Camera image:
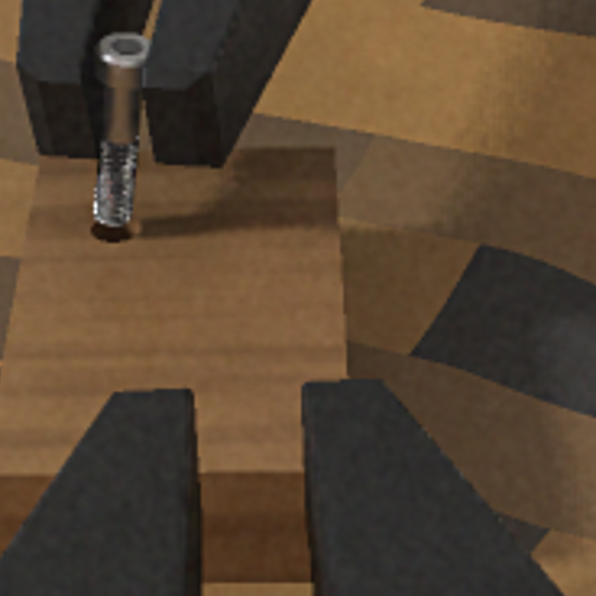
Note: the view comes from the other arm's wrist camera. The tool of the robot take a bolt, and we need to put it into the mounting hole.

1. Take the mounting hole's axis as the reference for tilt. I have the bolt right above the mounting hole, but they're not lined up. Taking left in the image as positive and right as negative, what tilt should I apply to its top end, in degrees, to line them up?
8°
